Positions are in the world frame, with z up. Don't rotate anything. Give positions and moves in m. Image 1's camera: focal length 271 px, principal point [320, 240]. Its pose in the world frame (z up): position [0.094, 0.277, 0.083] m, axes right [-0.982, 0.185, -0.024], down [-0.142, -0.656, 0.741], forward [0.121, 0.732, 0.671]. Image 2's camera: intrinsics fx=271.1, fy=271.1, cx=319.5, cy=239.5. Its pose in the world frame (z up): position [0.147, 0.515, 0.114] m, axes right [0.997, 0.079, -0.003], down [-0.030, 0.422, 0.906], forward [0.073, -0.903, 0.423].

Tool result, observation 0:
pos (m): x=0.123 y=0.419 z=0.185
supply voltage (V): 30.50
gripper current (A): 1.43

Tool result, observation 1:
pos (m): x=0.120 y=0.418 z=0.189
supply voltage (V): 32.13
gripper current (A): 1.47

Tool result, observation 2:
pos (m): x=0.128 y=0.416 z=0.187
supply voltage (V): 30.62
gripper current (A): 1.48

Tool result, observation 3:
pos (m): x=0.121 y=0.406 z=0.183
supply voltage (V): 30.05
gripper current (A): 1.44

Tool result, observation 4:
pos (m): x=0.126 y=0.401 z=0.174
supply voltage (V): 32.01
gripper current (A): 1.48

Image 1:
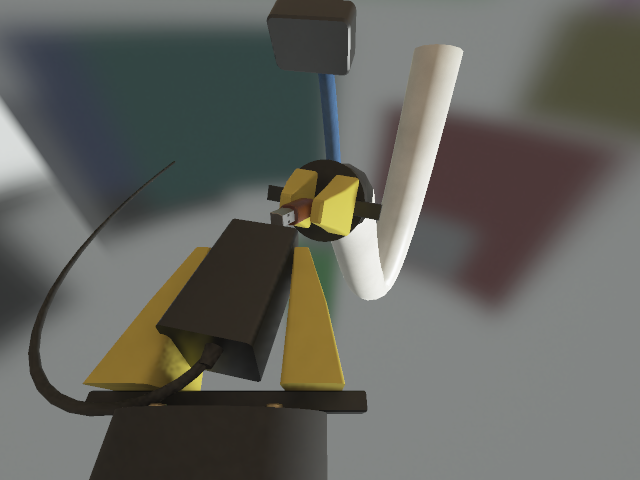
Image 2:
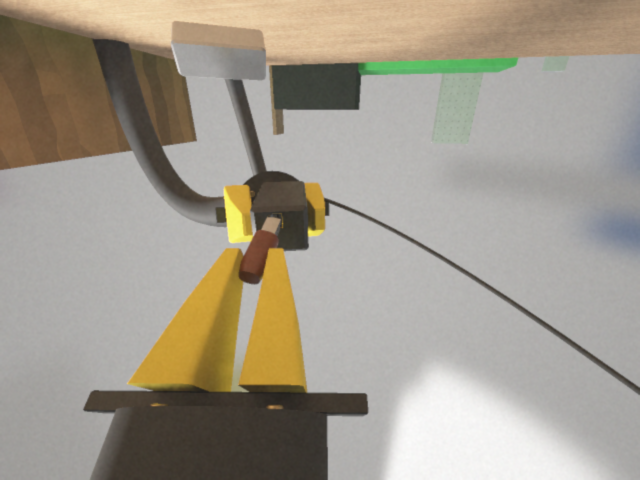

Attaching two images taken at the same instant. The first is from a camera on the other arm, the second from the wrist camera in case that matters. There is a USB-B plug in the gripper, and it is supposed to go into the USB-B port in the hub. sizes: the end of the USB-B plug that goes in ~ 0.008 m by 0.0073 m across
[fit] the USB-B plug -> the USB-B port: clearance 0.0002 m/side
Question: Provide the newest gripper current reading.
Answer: 1.48 A
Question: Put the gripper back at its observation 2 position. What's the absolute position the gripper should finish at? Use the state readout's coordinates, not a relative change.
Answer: x=0.128 y=0.416 z=0.187
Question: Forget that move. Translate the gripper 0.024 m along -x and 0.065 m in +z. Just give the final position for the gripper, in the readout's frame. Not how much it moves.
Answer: x=0.102 y=0.401 z=0.239
